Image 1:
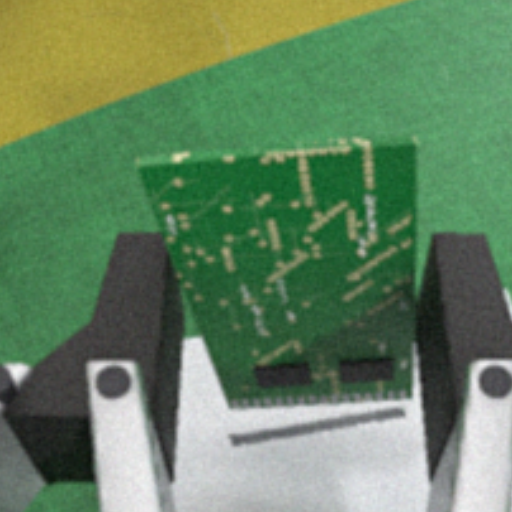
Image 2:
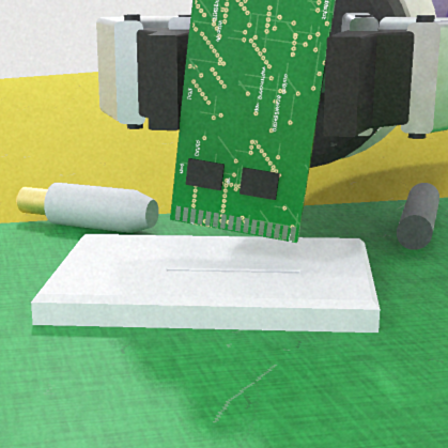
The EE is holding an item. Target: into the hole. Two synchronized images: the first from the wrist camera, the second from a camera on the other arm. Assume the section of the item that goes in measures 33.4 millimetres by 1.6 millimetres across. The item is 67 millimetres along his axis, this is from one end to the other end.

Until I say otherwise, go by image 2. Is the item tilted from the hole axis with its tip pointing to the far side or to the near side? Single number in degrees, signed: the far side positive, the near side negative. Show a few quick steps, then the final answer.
If it were straight, the item would be seen about 76° from end-on
It's seen about 75° from end-on
Its back end leans 76 - 75 = 1° to the near side, so its tip points to the far side
=> 1
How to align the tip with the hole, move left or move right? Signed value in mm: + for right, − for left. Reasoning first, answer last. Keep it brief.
Tip at (233, 230), hole at (232, 270)
Gap along the axis ≈ 10.3 mm
Pushed straight in, it lands at (232, 270)
Its miss has a component of 0.0 px right
Scale that way ≈ 3.89 px/mm
Offset = 0.0 / 3.89 = 0.0 mm
=> 0.0
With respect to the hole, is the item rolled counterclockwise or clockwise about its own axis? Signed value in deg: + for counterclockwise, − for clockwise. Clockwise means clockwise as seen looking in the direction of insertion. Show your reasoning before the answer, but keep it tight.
Across its tip, its midline runs from (170, 219) to (297, 242)
Matched to the hole, that would run from (168, 222) to (298, 239)
So it's rolled about 11° clockwise
=> -11
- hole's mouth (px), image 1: (318, 426)
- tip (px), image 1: (320, 401)
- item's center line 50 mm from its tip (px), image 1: (290, 234)
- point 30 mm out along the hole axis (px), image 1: (325, 346)
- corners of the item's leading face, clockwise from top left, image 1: (229, 402), (412, 392), (413, 400), (229, 410)
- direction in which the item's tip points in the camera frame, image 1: [0.12, 0.53, 0.84]
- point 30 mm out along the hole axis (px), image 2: (233, 152)
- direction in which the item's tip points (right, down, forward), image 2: [-0.11, 0.91, 0.40]
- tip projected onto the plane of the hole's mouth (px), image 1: (318, 426)
